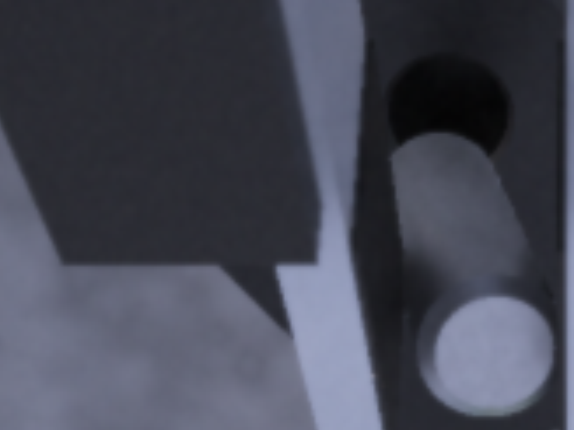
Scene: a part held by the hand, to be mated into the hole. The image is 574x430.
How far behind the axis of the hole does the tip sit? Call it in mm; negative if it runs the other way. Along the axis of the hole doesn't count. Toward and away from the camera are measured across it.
0.2
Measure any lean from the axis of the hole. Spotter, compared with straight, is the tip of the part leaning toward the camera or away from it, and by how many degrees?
Away from the camera, 8°
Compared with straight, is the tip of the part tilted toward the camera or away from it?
The tip is tilted 8° away from the camera.
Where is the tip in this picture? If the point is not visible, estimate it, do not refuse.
(437, 187)
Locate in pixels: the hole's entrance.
(447, 117)
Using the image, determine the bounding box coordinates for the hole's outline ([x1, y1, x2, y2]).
[387, 59, 508, 173]
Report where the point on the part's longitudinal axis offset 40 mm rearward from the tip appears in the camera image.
(492, 345)
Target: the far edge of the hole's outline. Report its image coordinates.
(439, 172)
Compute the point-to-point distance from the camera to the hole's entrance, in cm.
17.5 cm
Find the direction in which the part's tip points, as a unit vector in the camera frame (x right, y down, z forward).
[-0.16, -0.41, 0.90]
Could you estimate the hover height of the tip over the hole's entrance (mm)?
17.1 mm
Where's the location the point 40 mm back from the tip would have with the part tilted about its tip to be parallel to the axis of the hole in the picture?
(403, 408)
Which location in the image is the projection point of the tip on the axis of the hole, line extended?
(437, 185)
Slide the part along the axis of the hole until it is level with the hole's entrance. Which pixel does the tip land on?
(447, 119)
